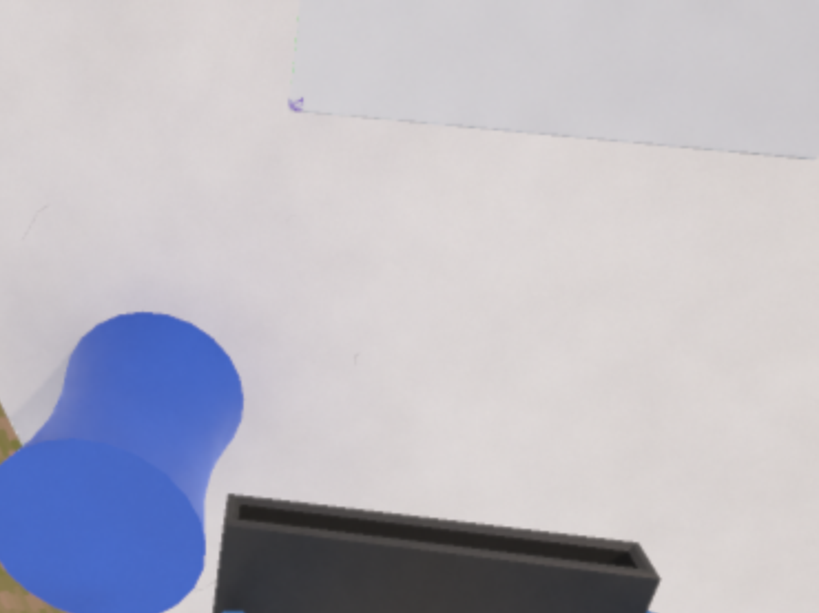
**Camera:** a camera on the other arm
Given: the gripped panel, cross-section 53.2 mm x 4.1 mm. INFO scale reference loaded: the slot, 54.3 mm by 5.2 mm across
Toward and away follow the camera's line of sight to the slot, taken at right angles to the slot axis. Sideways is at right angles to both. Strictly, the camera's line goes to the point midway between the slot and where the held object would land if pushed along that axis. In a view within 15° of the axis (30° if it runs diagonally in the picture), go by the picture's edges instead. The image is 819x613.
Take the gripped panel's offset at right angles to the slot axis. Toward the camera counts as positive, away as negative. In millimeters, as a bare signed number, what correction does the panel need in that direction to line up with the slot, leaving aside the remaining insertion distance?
-2.7

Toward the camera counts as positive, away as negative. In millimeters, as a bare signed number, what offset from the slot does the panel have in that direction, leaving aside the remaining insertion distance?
2.7

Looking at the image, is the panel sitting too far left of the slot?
Yes

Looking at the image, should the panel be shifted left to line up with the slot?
No

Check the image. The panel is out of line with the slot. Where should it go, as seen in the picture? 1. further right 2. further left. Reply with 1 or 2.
1

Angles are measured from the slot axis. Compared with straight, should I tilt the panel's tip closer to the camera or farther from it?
Closer to the camera.

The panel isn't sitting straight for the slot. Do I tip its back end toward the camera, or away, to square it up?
Away

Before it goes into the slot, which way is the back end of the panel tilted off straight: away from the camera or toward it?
The back end is tilted 2.6° toward the camera.
